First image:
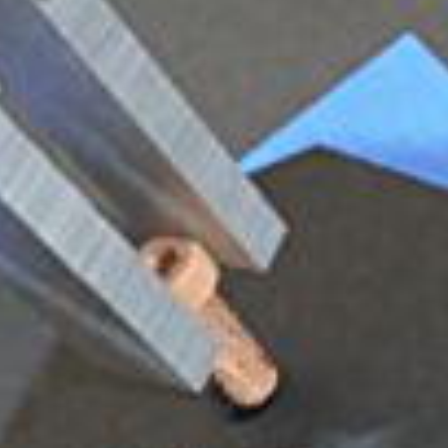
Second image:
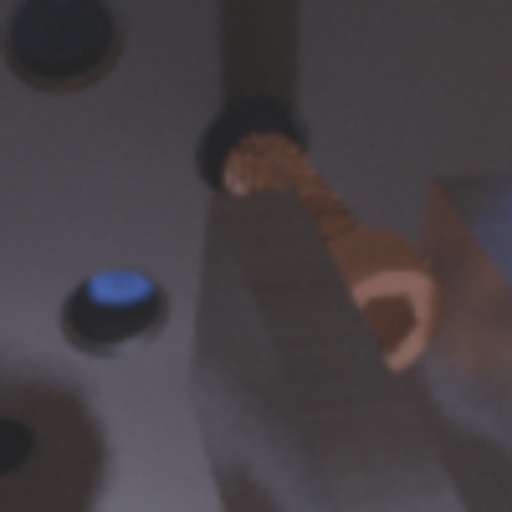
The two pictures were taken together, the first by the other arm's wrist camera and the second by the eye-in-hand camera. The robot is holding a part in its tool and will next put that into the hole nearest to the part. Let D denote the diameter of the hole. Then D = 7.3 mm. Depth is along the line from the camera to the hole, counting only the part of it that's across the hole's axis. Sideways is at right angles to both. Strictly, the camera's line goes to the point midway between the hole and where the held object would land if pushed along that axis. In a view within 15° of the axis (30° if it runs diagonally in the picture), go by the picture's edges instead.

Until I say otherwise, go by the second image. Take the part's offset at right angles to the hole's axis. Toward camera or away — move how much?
1 mm toward the camera.
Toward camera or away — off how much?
1 mm away from the camera.
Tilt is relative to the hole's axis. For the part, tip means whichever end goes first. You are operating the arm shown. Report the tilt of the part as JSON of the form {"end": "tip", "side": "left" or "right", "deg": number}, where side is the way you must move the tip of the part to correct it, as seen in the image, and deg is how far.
{"end": "tip", "side": "right", "deg": 6}
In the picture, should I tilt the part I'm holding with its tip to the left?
No
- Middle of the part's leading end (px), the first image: [254, 384]
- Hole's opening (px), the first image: [245, 388]
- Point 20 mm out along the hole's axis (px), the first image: [154, 295]
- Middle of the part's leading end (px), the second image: [260, 166]
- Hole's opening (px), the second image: [252, 149]
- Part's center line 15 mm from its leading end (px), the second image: [338, 269]
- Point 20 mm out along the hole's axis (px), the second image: [333, 306]
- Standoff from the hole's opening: 0.0 cm
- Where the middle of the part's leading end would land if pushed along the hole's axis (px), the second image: [258, 163]
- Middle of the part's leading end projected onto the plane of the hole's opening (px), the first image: [256, 386]
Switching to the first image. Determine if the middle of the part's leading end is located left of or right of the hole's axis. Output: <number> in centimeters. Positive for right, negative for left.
0.1
